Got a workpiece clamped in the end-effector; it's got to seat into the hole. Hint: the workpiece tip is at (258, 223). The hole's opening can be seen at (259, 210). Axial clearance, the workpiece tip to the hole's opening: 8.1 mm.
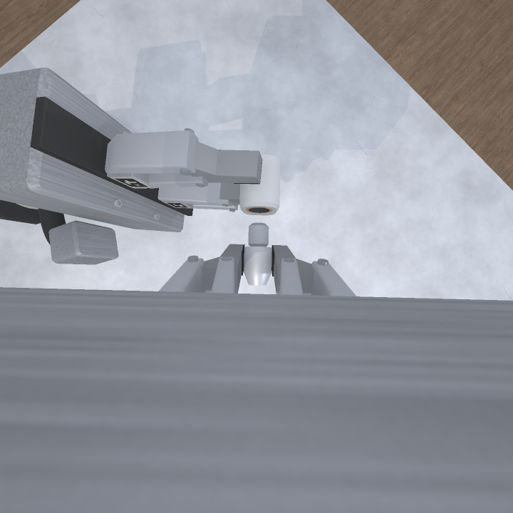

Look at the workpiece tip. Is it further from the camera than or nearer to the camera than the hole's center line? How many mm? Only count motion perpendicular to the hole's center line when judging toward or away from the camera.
Can't tell exactly from this view: somewhere between 4.0 mm nearer and 7.0 mm further. I'd look again from closer, or from another side.
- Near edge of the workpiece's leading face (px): (258, 222)
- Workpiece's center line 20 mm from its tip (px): (257, 257)
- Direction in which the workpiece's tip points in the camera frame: [0.02, -1.00, 0.02]
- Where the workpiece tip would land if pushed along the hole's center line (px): (259, 210)
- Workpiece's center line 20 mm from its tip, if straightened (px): (257, 257)
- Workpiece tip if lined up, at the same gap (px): (258, 223)
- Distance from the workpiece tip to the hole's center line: 0.0 mm
